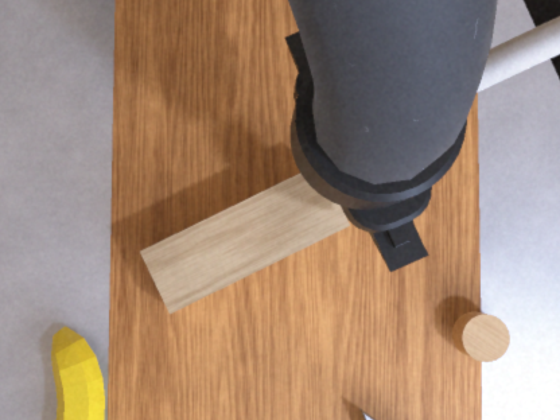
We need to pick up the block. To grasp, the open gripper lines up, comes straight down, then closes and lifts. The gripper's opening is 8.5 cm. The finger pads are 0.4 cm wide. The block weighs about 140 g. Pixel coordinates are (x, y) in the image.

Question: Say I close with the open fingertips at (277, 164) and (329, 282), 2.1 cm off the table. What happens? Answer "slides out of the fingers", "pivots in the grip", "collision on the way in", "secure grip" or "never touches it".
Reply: secure grip
